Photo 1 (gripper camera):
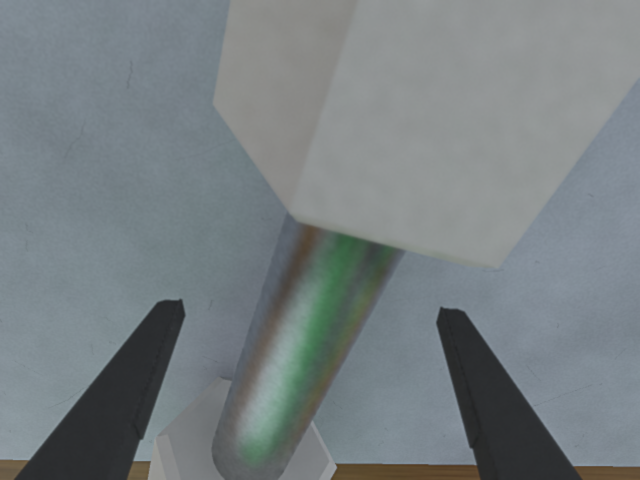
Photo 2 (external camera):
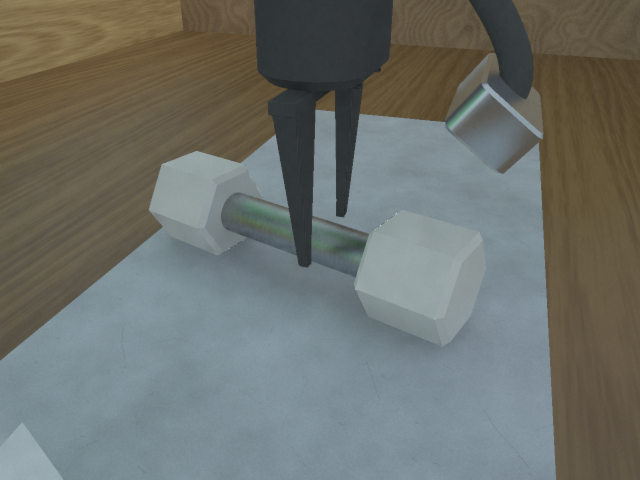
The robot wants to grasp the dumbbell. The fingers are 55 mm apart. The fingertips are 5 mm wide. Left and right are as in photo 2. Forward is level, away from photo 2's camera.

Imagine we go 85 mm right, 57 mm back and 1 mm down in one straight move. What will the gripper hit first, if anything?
The dumbbell
